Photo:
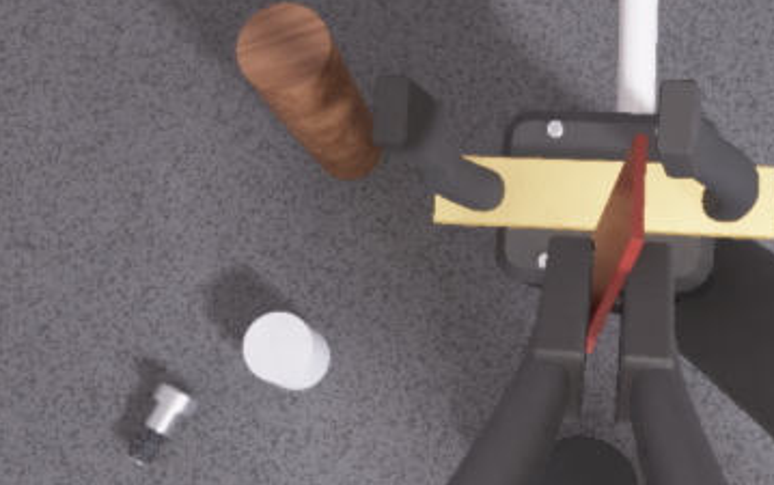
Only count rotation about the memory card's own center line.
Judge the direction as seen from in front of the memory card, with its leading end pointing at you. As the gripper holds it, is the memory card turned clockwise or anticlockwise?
anticlockwise

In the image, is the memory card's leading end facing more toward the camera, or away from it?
away
